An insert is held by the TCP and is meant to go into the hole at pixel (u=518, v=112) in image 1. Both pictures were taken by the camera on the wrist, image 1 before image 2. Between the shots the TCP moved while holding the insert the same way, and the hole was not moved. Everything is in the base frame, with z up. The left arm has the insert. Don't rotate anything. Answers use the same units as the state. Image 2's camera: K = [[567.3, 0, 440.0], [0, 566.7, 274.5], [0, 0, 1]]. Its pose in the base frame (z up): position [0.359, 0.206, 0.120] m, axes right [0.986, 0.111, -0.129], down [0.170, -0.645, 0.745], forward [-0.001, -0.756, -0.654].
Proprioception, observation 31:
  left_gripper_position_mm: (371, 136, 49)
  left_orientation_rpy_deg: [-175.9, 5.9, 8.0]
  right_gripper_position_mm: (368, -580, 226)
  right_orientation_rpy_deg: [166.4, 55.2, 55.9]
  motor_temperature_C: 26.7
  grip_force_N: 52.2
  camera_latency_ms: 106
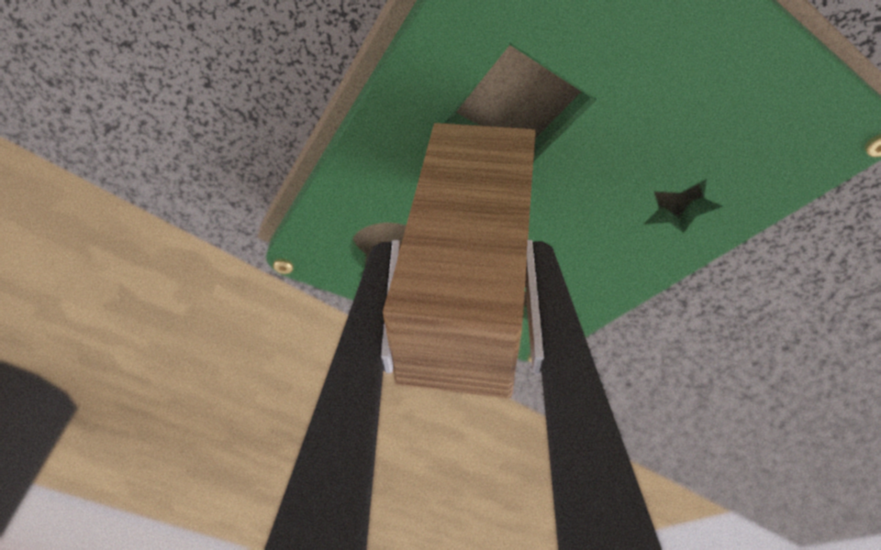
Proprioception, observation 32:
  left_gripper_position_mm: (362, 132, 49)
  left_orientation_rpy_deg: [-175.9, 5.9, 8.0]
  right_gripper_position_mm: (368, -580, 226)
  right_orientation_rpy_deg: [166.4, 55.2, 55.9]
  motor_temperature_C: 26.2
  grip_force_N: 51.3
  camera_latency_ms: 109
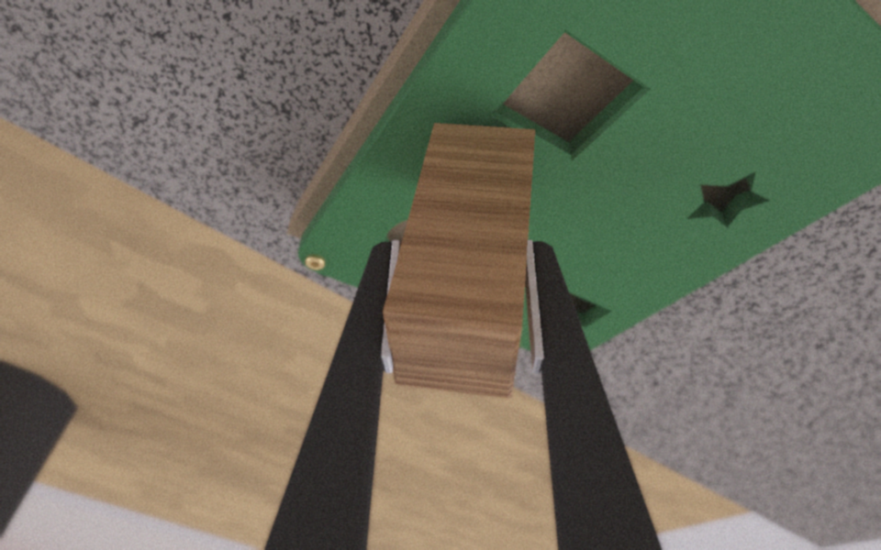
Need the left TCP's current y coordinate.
132
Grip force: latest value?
51.3 N
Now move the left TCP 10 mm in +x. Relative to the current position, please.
(10, 0, 0)
